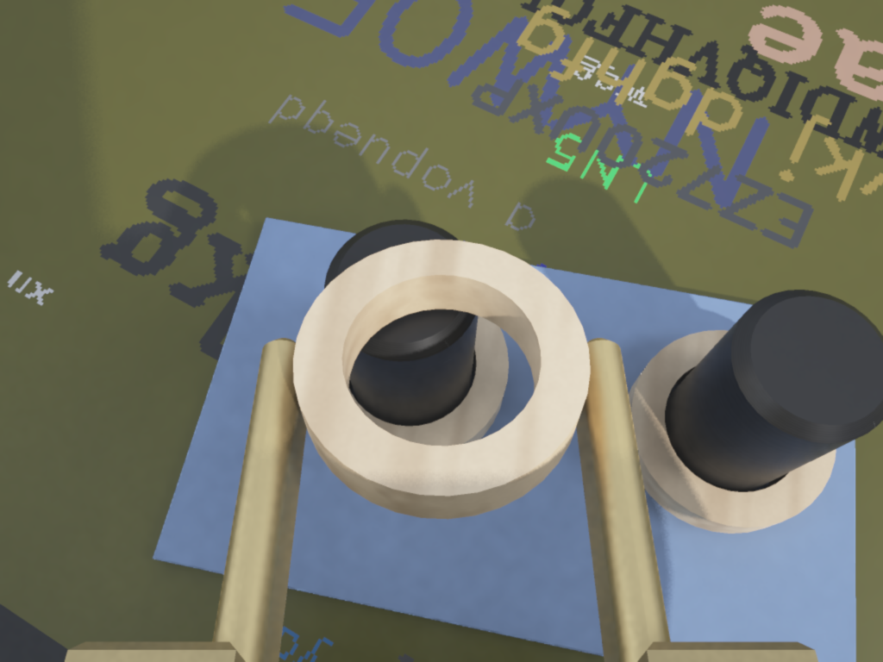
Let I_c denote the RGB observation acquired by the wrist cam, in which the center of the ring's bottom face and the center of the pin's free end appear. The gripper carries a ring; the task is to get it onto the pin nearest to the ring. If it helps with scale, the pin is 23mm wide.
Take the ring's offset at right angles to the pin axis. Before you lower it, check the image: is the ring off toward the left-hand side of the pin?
No
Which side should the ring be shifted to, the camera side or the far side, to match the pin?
The far side, 17.2 mm.
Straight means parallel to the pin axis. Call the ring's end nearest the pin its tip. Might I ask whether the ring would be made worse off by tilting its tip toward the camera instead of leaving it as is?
Yes
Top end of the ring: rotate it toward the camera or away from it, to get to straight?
Toward
